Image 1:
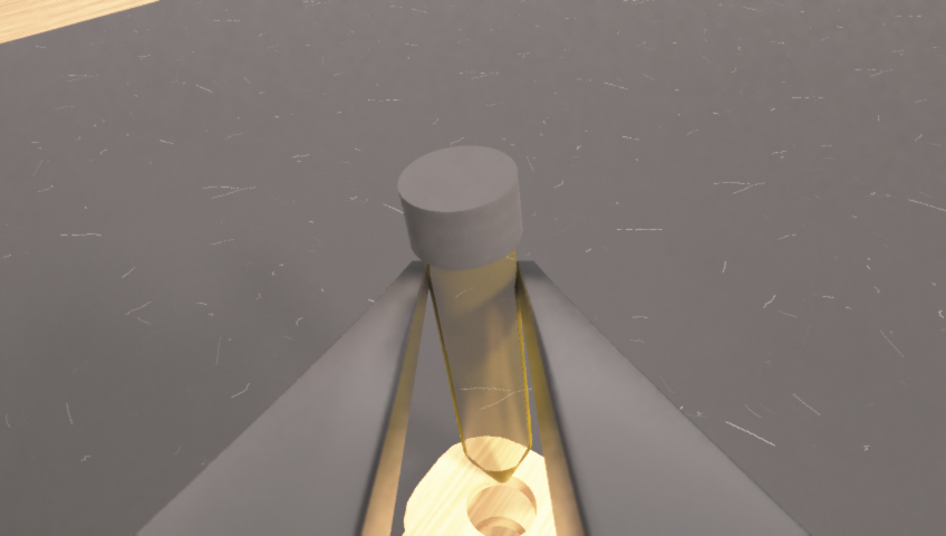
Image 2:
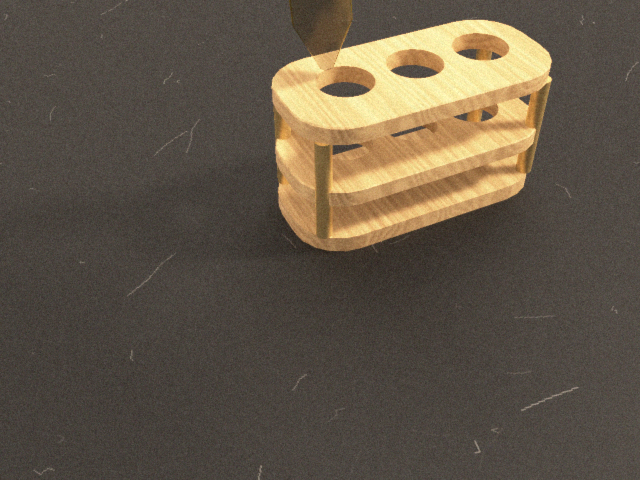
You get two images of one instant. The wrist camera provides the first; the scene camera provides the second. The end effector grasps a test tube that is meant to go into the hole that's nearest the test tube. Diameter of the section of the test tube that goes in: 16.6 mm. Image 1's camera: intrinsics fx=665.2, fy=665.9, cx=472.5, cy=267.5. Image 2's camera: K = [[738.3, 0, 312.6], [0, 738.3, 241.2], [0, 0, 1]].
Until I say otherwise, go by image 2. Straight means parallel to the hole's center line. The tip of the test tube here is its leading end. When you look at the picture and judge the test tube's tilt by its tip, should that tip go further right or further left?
The tip should go further left.
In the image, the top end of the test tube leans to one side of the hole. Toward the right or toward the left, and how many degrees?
Toward the left, 4.4°
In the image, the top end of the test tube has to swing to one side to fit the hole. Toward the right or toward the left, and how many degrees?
Toward the right, 4.4°
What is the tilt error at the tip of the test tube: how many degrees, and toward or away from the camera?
4.9° away from the camera
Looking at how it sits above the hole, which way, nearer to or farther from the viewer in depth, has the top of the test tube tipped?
Toward the viewer
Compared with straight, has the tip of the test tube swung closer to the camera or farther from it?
farther
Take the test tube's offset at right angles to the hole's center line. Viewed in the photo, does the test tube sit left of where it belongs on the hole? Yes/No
Yes
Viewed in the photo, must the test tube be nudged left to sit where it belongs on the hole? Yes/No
No
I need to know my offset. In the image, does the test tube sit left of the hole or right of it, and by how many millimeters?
Left of it, 5.4 mm
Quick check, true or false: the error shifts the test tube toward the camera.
False
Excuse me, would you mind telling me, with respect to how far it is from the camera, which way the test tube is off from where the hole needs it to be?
Too far from the camera
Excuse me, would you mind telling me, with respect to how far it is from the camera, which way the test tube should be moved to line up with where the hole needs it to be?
Nearer the camera
